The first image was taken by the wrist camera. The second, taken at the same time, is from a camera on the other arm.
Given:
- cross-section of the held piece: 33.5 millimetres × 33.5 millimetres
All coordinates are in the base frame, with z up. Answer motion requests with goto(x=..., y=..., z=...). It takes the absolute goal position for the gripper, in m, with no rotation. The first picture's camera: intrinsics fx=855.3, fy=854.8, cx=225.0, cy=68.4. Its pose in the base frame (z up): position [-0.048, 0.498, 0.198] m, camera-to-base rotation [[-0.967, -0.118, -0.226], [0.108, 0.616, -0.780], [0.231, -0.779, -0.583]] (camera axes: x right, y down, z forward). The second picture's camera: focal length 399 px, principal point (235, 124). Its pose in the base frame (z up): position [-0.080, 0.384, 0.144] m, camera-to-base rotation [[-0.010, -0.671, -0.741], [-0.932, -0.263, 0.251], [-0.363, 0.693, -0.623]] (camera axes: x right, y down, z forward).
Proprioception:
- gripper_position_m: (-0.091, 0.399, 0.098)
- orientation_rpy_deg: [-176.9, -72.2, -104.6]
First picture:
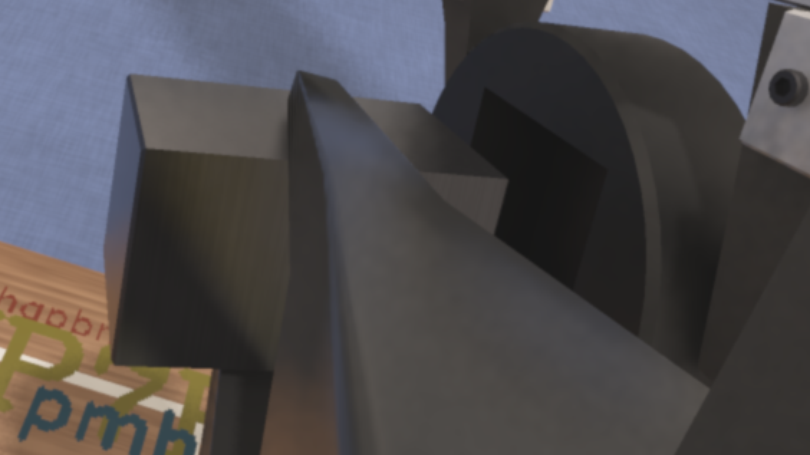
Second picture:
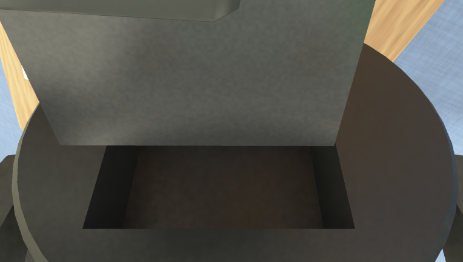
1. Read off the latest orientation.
[-176.9, -72.2, -104.6]

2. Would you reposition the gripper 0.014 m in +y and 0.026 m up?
goto(x=-0.091, y=0.413, z=0.124)
